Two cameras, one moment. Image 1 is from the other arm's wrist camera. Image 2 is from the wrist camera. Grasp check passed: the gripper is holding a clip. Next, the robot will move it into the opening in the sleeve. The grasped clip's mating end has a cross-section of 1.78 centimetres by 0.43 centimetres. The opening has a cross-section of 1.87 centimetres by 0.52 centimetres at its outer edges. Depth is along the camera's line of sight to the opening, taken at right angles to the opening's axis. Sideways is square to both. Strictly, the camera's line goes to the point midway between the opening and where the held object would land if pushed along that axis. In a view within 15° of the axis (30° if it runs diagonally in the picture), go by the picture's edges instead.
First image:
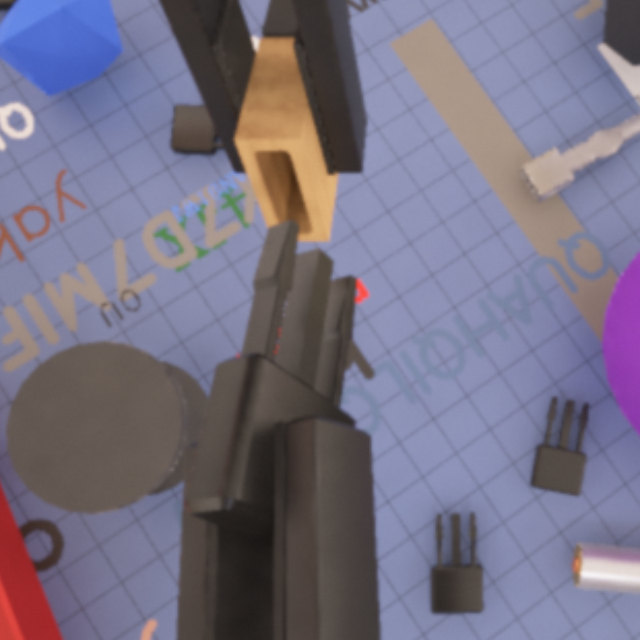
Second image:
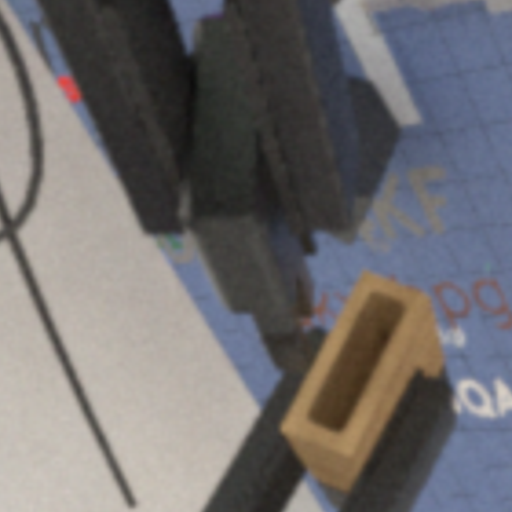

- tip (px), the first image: (315,255)
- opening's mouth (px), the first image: (285,195)
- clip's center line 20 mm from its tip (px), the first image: (293,380)
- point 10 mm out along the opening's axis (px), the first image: (276,246)
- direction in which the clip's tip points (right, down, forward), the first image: [0.03, -0.85, 0.53]
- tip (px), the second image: (296,305)
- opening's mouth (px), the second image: (356,361)
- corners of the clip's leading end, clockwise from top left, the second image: (280,242), (317,242), (313,370), (274,371)
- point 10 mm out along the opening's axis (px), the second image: (344,330)
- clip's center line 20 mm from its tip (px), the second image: (266,223)
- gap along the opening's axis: 11.6 mm
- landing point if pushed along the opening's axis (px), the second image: (314,343)
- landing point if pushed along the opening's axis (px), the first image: (324,194)
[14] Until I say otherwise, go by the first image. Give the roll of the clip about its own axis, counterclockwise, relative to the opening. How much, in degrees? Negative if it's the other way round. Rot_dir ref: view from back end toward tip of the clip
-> 25
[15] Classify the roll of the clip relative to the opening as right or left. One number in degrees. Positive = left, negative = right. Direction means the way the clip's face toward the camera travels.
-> 25
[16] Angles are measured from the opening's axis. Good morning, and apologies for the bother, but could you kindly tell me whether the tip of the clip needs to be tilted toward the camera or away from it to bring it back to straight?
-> Away
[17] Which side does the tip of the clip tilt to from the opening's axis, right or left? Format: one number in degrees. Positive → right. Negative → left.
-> 1
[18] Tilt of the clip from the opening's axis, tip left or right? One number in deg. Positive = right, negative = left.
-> 1
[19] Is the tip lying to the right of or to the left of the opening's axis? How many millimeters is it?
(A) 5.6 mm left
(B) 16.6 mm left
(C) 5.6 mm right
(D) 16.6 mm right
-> C
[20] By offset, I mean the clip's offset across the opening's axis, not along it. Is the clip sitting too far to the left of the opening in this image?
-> No
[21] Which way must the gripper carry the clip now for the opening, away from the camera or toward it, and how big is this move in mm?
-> Away from the camera, 1.7 mm.
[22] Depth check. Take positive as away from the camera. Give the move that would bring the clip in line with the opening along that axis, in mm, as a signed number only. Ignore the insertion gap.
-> +1.7
